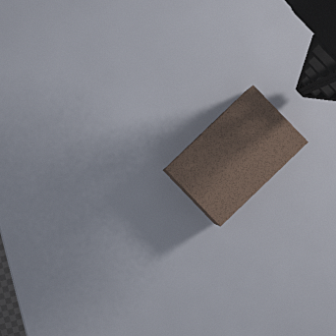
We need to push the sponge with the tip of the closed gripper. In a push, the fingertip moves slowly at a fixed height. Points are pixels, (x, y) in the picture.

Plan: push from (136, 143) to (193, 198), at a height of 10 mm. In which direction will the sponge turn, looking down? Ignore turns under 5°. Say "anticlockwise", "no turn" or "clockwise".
anticlockwise
